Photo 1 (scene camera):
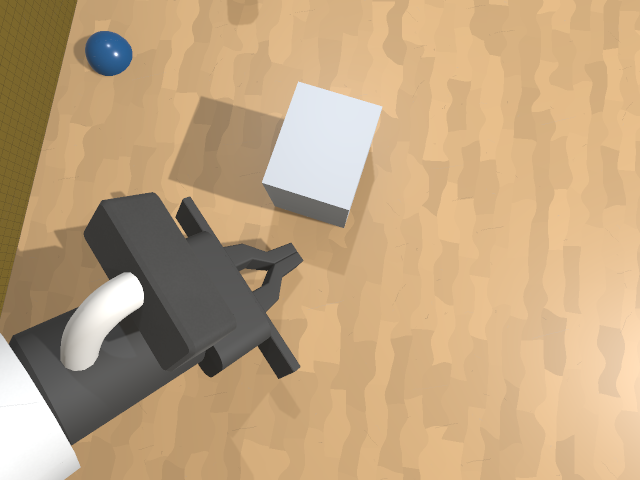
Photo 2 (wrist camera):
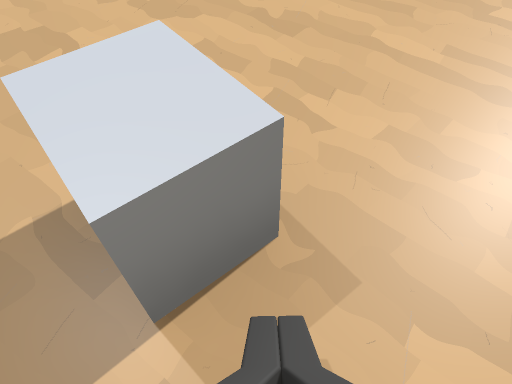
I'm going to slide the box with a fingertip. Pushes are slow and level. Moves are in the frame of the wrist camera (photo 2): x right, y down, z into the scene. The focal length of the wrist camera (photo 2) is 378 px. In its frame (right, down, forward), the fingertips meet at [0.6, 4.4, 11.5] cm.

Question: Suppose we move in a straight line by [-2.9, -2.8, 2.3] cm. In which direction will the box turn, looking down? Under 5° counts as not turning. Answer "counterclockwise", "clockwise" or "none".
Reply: none
